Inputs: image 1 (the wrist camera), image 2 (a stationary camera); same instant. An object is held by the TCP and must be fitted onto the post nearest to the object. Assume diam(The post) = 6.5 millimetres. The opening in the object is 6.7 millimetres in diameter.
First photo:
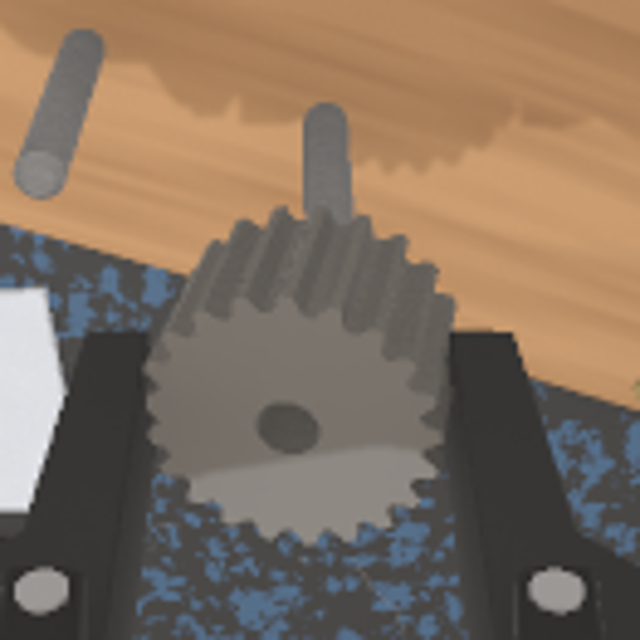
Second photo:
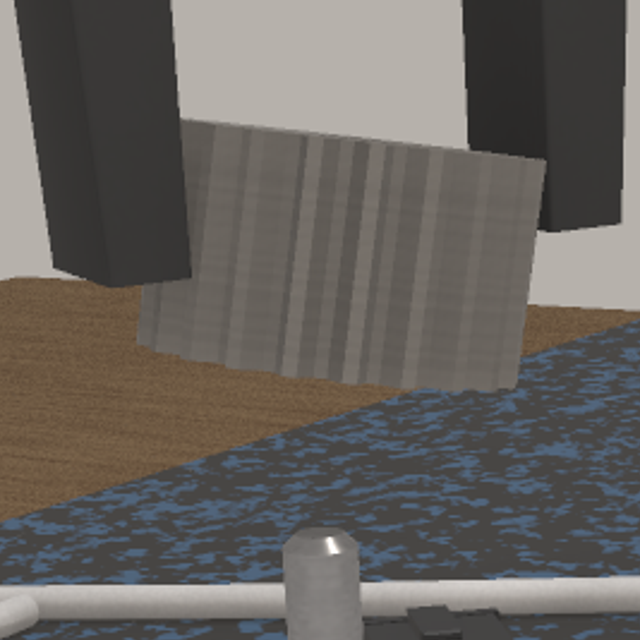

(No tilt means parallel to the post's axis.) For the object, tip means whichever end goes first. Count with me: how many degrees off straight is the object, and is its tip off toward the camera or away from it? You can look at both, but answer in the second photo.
5 degrees, toward the camera.

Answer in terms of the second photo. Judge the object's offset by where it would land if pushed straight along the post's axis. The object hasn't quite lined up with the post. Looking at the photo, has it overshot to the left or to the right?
It has overshot to the right.

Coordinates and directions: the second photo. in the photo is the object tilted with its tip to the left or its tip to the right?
left

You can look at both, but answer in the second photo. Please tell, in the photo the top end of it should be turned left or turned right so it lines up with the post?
left
